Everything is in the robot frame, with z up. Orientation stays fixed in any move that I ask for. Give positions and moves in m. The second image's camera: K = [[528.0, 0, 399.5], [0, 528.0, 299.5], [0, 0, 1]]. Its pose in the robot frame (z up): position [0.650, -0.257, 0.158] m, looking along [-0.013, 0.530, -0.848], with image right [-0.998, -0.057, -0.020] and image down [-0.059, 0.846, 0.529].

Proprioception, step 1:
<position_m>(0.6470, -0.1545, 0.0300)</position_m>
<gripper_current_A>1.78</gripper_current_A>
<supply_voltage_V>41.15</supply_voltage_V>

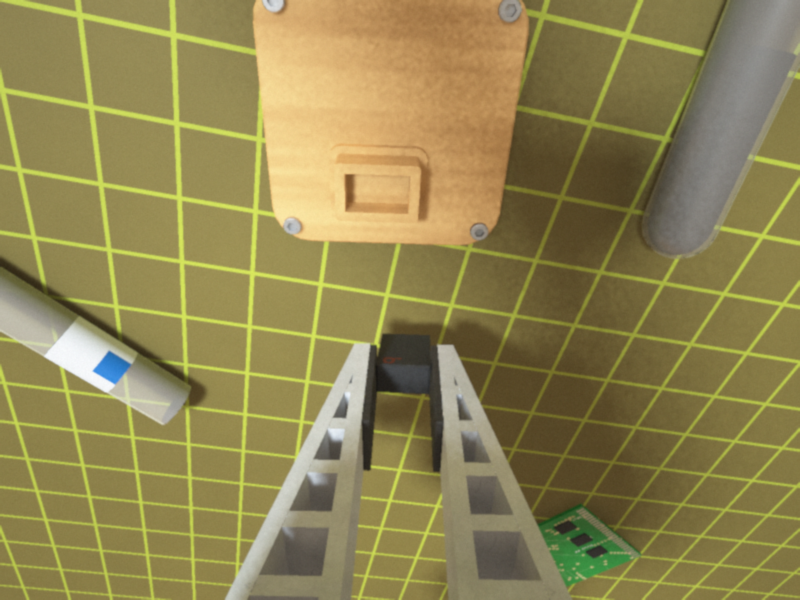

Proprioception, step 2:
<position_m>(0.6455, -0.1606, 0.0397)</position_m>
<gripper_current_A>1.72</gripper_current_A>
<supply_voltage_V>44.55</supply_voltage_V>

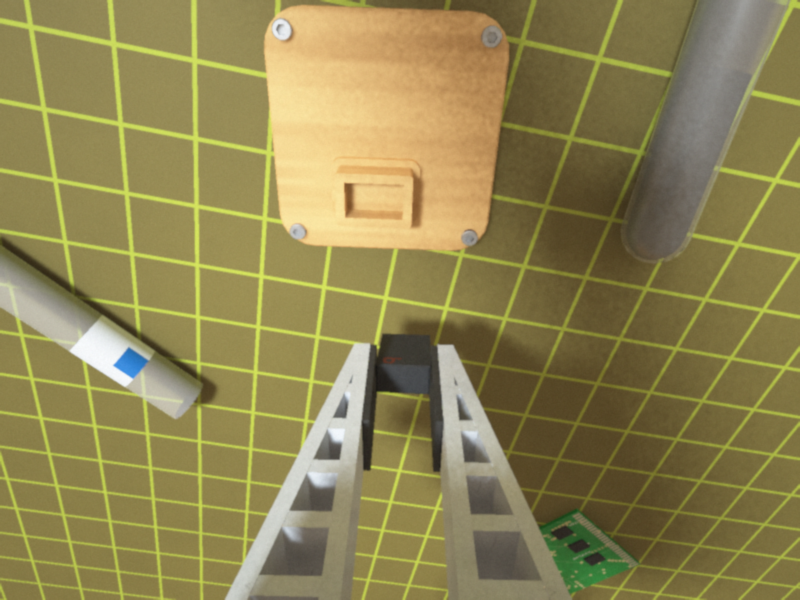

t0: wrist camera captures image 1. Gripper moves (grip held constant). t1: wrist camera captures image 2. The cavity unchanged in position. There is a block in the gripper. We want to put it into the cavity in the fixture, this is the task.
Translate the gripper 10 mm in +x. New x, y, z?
(0.6555, -0.1606, 0.0397)

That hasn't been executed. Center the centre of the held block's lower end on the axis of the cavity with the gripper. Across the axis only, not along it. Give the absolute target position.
(0.6576, -0.2034, 0.0397)
